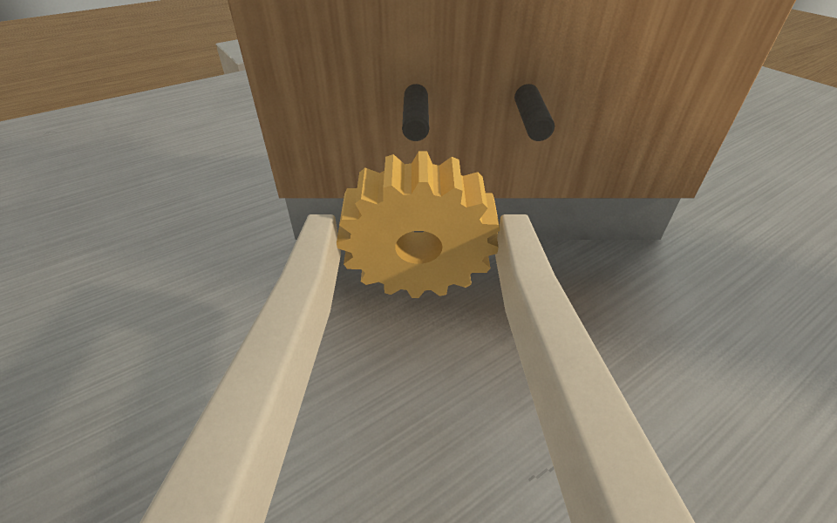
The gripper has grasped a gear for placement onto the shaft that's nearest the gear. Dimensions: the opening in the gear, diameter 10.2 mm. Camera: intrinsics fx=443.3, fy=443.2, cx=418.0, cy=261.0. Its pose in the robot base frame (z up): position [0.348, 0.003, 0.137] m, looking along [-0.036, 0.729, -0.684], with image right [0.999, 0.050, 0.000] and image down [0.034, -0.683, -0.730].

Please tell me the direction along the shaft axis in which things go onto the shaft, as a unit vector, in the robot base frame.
[-0.05, 1.00, 0.00]
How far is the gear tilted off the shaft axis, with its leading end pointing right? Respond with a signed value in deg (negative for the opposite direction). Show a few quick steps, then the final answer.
Leading end at [418, 216]
10 mm back along its center line: [418, 247]
If it were straight, that would be at [418, 244]
The difference has a component of 0.3 px right
At about 4.62 px/mm, that's 0.3 / 4.62 = 0.1 mm
Its rear end leans asin(0.1 / 10) = 1° that way, so its leading end points left
Answer: -1
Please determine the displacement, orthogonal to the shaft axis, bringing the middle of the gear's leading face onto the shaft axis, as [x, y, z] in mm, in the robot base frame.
[-0.9, 0.0, -0.2]
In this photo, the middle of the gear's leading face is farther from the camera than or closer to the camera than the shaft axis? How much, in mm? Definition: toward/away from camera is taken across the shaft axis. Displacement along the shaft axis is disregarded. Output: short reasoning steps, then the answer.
Leading end at [418, 216], shaft at [415, 130]
Gap along the axis ≈ 43.1 mm
Pushed straight on, it lands at [418, 129]
Its miss has a component of 0.7 px closer to the camera
Scale that way ≈ 3.07 px/mm
Offset = 0.7 / 3.07 = 0.2 mm
Answer: Closer, 0.2 mm
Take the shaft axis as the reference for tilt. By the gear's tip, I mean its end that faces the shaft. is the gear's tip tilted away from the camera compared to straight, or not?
no
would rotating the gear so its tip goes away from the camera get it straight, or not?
yes
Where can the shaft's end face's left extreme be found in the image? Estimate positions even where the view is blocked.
[405, 130]
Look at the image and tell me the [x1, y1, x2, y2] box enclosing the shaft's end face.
[405, 120, 425, 139]
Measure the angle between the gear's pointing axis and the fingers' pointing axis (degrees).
3°
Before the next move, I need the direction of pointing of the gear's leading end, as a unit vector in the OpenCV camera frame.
[0.00, -0.74, 0.68]
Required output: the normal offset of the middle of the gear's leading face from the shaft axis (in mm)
0.9 mm
